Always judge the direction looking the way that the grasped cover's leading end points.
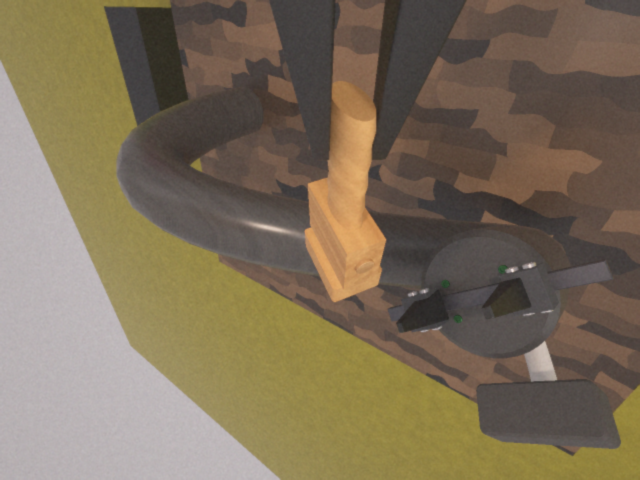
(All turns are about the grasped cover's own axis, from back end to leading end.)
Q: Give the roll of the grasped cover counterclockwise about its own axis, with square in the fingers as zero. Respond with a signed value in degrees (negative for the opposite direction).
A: 22
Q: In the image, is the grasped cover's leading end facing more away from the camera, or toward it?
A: away
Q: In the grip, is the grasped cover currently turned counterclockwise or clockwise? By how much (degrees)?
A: counterclockwise, 22 deg
